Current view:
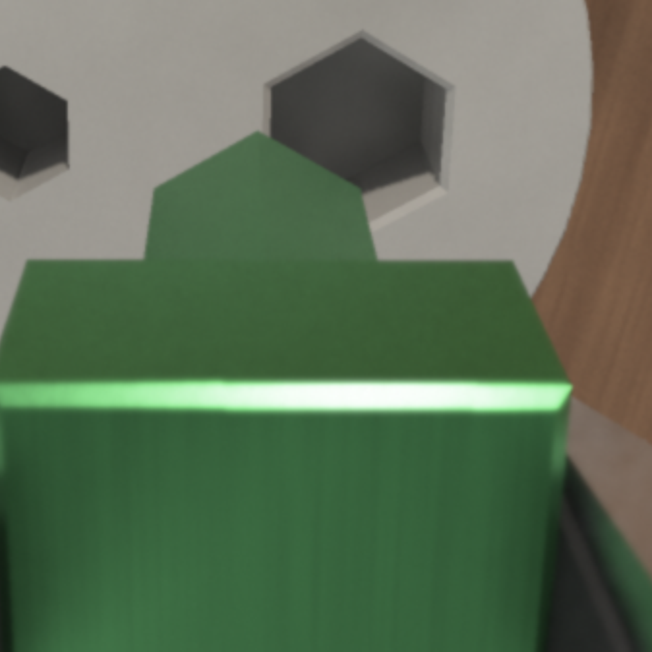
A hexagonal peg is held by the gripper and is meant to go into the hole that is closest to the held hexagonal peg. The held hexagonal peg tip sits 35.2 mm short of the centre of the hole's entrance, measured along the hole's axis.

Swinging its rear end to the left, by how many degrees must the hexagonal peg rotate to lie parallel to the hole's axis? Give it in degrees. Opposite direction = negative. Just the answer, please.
-0.4
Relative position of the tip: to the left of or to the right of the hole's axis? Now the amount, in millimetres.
13.5 mm left
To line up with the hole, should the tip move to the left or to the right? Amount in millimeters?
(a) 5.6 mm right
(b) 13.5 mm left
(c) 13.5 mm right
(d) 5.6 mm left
c
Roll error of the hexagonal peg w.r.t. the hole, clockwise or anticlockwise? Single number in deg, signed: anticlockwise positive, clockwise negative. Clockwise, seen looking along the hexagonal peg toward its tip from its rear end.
+0.7
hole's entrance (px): [357, 139]
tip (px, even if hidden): [256, 241]
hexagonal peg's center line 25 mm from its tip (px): [260, 328]
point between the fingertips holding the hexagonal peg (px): [265, 473]
